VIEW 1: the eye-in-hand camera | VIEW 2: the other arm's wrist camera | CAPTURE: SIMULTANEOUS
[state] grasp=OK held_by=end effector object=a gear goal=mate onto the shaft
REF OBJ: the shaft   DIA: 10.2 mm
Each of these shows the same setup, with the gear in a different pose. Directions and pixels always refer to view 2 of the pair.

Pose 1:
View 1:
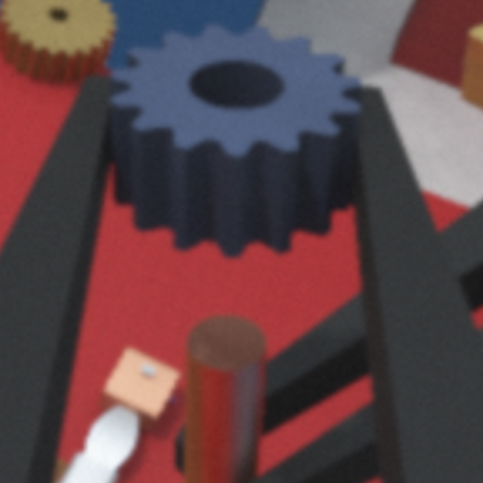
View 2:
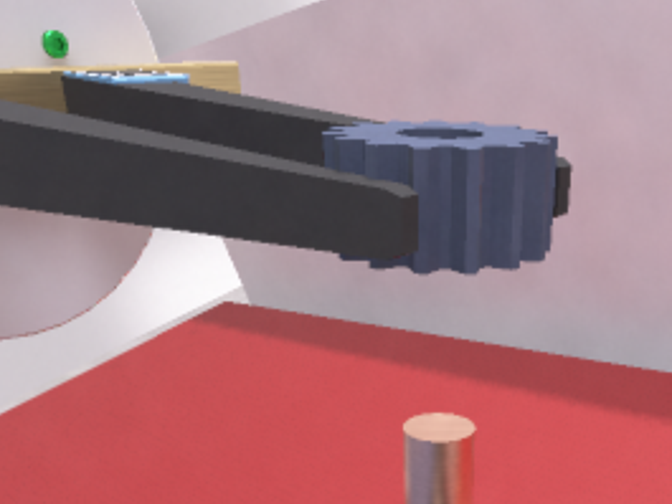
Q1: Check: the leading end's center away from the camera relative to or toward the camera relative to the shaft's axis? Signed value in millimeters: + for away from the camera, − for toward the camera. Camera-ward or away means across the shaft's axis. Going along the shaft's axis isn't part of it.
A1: 0.0

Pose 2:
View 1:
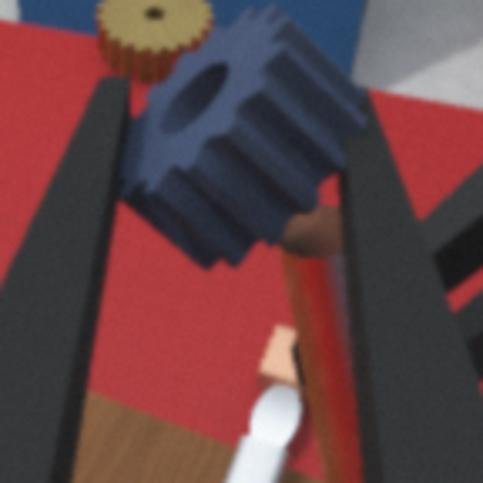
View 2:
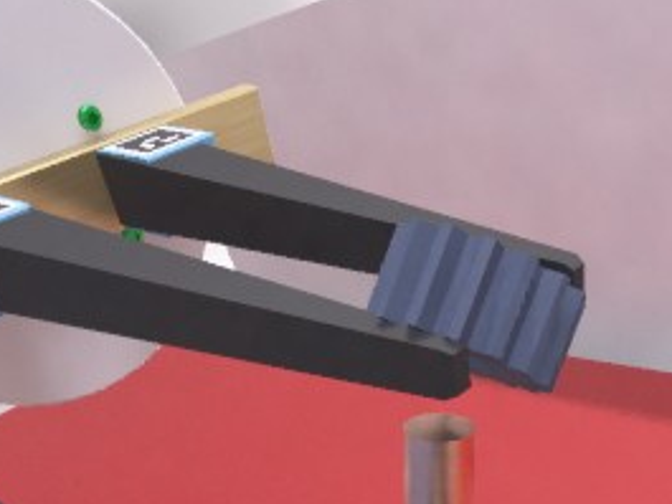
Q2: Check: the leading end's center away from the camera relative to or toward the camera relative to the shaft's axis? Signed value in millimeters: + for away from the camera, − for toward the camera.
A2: 2.9

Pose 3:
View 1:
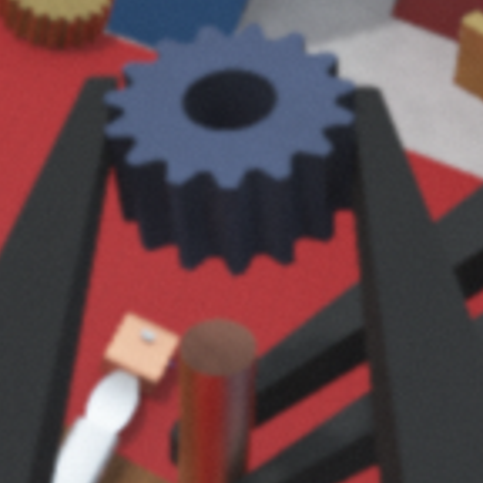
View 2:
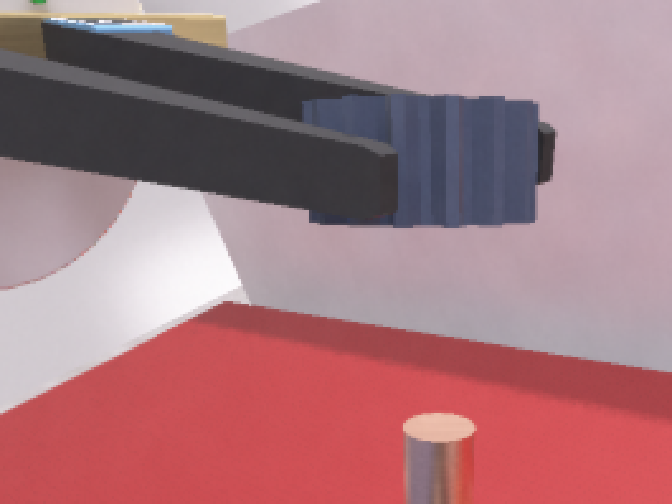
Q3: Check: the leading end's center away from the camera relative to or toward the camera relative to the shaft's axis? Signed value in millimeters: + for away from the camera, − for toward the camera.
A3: -0.4

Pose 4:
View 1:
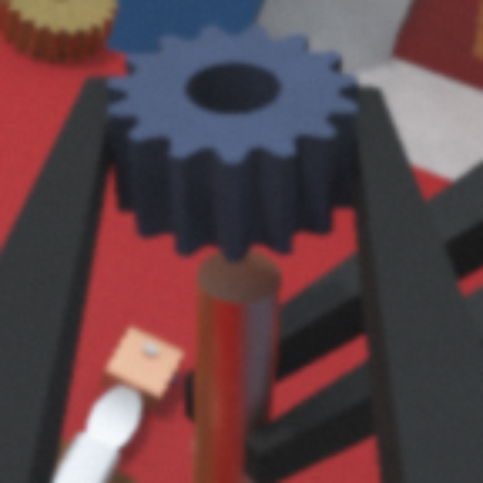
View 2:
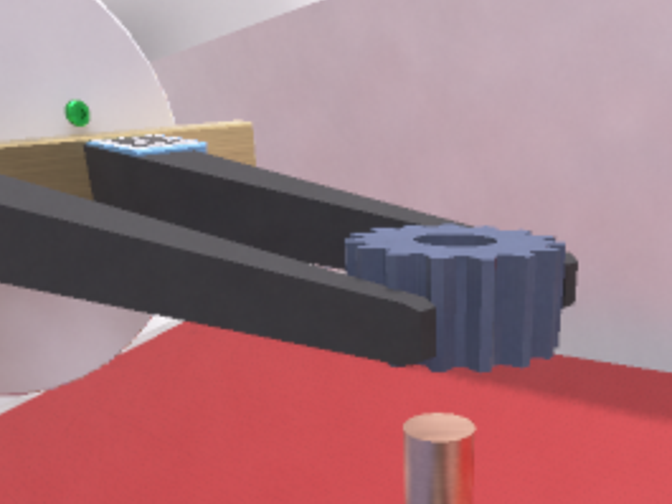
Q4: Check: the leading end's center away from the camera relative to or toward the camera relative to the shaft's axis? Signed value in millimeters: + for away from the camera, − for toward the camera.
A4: -0.3

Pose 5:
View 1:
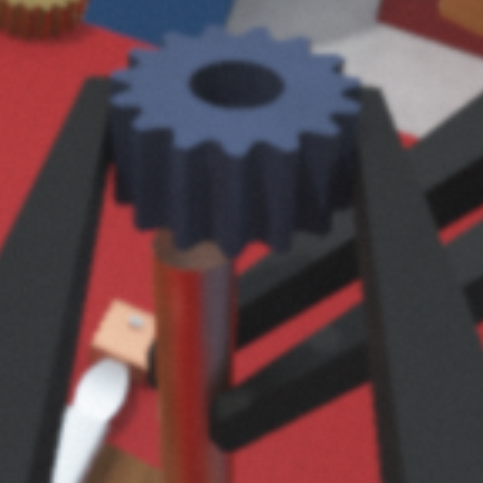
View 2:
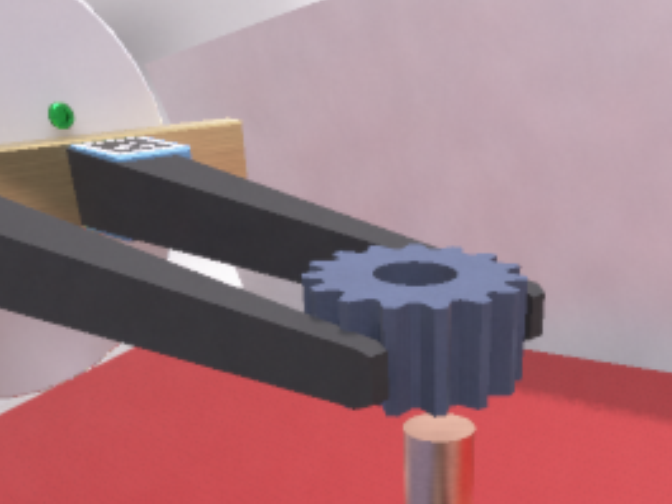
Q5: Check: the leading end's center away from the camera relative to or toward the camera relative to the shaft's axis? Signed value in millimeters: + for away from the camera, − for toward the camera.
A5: -3.4

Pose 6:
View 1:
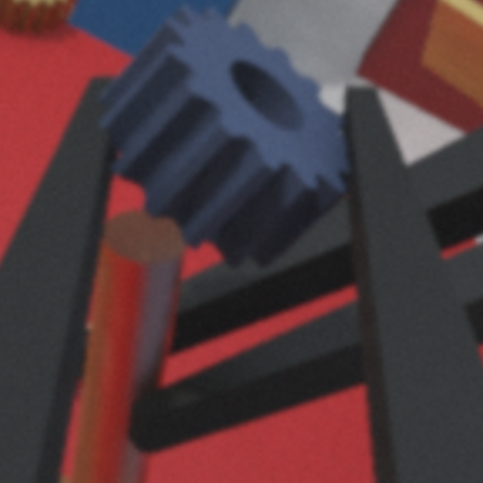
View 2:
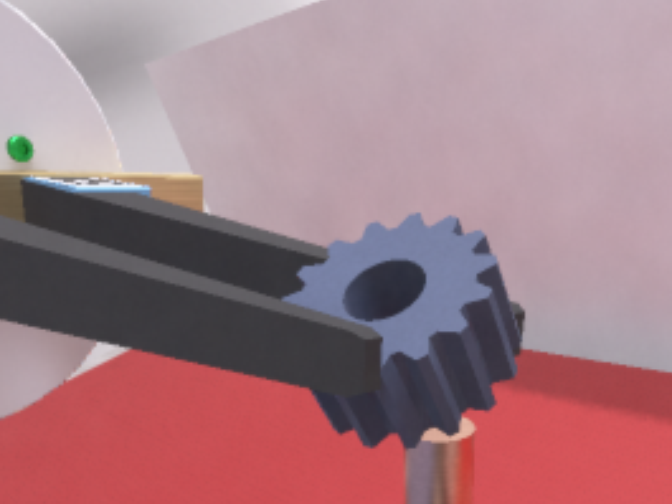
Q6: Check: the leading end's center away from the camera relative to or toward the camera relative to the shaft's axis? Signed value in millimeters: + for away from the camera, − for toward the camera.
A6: -3.6
